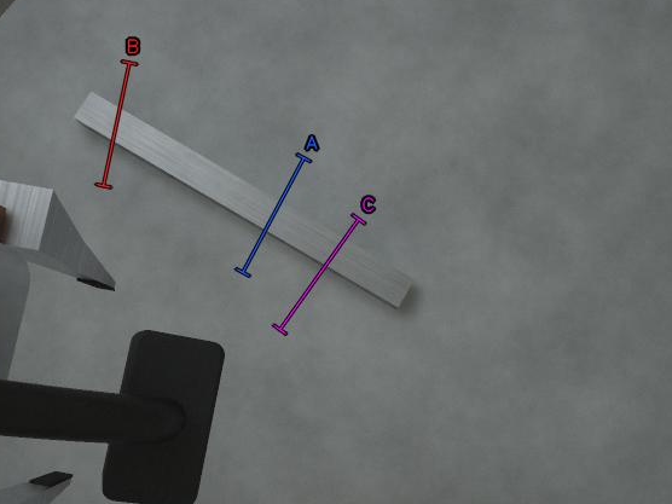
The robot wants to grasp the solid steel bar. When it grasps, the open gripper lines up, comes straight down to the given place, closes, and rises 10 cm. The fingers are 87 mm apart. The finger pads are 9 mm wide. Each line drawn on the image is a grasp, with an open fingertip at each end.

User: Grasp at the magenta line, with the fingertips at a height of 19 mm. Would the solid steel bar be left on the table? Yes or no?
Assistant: Yes
